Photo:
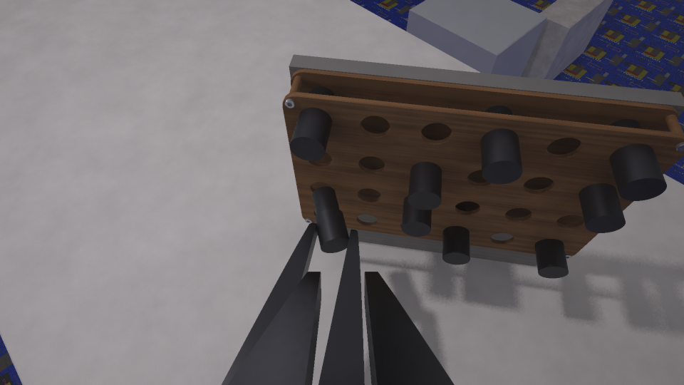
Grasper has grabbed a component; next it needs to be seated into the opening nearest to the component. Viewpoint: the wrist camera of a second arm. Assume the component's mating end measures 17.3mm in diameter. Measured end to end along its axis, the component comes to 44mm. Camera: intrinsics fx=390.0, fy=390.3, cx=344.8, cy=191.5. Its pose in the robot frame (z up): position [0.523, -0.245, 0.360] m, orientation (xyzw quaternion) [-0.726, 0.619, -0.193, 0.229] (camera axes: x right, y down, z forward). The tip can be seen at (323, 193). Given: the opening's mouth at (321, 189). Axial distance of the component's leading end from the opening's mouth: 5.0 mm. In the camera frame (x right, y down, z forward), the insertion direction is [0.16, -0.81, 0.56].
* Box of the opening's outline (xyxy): [310, 182, 333, 196]
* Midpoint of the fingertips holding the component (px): (334, 230)
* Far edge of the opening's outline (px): (320, 195)
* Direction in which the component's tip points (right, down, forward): [-0.22, -0.80, 0.56]
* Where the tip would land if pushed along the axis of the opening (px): (324, 187)
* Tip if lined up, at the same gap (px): (320, 194)
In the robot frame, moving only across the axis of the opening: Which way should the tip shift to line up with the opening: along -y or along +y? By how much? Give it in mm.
+y, 2.2 mm
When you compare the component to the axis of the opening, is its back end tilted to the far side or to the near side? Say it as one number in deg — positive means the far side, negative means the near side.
-4
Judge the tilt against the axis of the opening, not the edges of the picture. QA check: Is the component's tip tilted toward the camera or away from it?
The tip is tilted 4° away from the camera.
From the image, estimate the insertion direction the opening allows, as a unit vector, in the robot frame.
[1.00, 0.00, 0.00]
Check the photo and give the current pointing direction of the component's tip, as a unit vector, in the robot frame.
[0.93, 0.37, 0.00]
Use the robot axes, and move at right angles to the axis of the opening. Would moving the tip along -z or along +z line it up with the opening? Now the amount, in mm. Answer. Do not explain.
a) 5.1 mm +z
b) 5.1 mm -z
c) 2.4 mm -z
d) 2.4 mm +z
c
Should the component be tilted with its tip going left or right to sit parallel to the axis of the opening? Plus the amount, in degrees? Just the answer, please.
Right, 21°
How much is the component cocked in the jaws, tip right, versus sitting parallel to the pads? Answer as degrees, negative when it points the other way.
-23
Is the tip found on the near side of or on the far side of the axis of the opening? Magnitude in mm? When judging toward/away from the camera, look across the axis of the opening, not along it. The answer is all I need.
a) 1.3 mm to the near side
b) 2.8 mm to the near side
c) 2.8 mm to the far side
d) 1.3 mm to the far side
b
